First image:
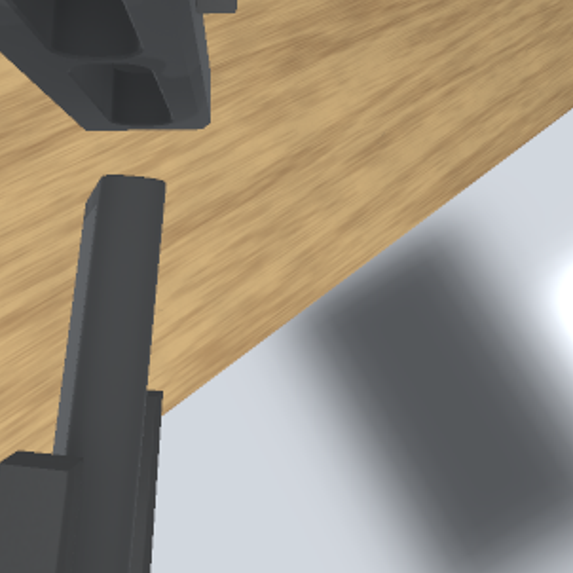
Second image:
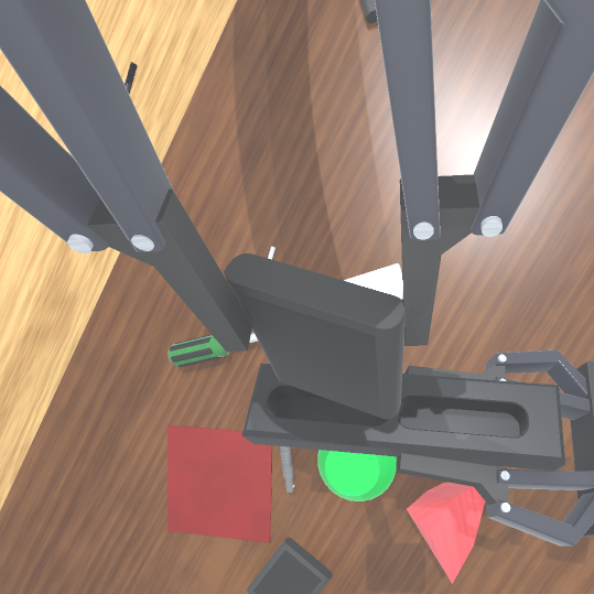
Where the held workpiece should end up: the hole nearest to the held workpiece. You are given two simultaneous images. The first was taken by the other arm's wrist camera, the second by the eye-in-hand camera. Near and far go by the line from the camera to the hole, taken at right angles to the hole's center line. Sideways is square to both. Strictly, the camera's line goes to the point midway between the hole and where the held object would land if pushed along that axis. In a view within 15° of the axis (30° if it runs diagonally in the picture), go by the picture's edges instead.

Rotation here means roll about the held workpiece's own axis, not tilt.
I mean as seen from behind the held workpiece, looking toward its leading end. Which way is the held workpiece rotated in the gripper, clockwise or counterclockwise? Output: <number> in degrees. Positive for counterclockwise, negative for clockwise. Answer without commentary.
-21
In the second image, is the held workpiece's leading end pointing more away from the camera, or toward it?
away
